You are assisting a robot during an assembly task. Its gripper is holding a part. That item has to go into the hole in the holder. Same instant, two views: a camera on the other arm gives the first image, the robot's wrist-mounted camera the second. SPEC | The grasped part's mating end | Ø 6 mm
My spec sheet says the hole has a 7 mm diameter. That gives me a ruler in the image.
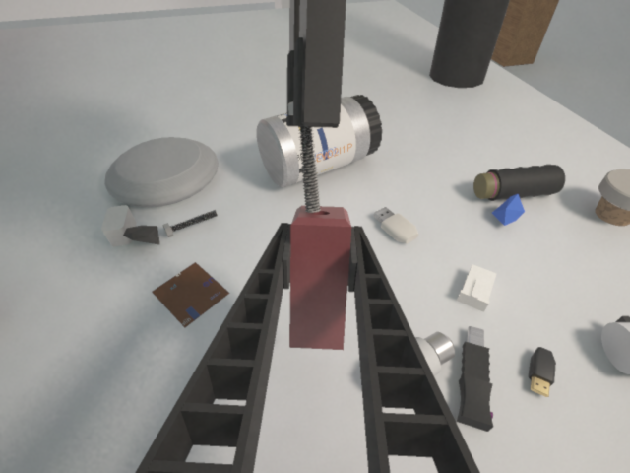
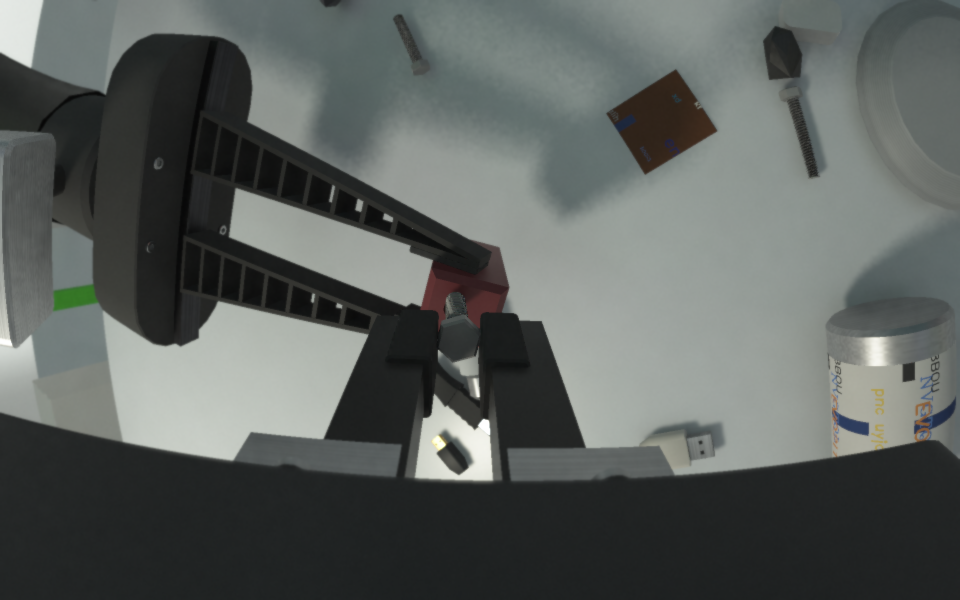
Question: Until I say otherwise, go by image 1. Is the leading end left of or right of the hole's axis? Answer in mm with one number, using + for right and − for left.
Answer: -3
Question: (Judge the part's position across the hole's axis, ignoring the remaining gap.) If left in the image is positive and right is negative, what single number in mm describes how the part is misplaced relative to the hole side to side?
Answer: +3 mm
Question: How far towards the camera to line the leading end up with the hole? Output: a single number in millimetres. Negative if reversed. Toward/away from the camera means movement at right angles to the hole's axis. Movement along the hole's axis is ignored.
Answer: -1
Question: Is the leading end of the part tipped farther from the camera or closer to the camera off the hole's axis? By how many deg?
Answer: Closer, 1°
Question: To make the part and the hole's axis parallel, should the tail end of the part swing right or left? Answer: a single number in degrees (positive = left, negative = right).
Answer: -7
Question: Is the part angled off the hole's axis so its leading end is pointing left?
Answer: No
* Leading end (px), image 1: (313, 211)
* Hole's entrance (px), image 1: (320, 212)
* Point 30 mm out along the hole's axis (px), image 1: (323, 130)
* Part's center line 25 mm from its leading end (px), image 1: (306, 143)
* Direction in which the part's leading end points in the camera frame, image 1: [0.09, 0.96, 0.28]
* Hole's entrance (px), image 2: (455, 309)
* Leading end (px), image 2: (455, 301)
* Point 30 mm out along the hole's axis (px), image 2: (452, 352)
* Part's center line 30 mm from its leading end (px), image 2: (457, 330)
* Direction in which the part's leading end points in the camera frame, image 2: [-0.07, -0.23, 0.97]
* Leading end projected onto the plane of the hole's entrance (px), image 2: (455, 300)
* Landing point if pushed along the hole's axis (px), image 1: (313, 212)
